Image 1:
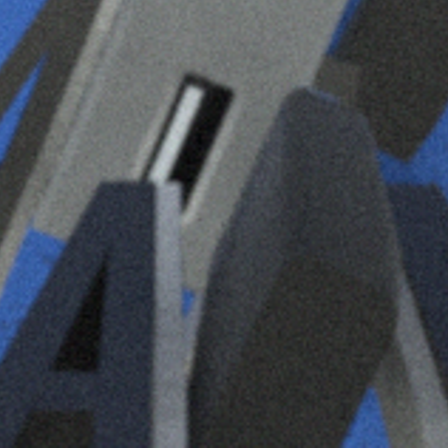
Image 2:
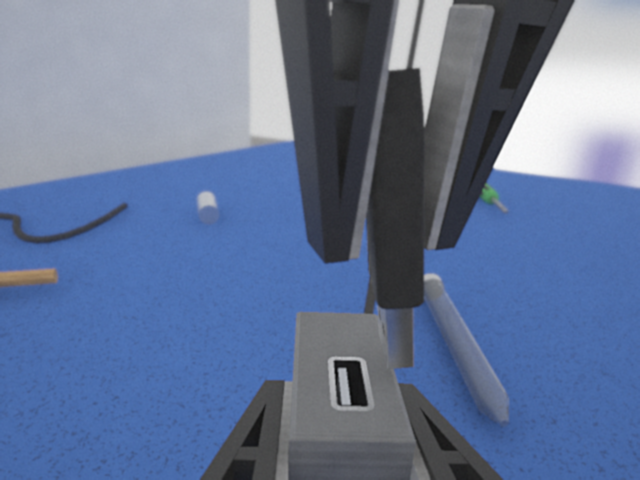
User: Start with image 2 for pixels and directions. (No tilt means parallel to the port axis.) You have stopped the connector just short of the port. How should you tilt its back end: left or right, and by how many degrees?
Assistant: Right, 7°
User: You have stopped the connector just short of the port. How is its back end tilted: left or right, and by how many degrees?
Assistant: Left, 7°
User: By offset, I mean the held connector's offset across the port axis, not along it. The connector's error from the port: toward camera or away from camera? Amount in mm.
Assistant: Away from camera, 6 mm.
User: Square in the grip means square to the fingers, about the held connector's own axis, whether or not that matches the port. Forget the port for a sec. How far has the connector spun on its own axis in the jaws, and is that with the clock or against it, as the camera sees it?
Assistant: 23 degrees with the clock
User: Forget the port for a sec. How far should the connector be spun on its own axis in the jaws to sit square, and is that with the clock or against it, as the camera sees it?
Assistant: 23 degrees against the clock
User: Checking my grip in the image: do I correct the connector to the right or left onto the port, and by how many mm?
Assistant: Left, 7 mm
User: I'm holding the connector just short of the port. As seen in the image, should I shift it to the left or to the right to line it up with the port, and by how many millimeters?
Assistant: To the left, 7 mm
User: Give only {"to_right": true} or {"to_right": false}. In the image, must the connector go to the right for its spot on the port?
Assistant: {"to_right": false}
